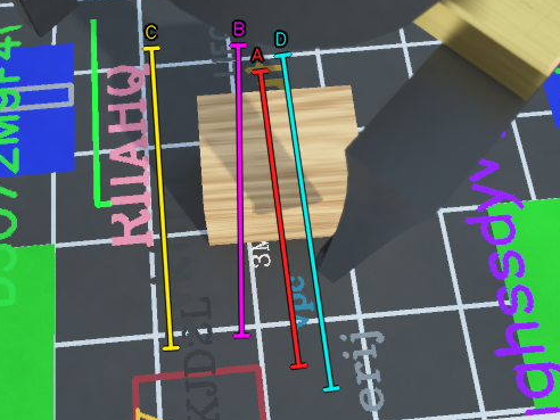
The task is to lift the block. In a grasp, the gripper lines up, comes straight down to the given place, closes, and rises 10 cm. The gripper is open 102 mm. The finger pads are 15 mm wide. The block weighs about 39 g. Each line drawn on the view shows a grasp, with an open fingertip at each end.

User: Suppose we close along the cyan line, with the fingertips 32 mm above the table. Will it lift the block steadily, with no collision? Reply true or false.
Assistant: true
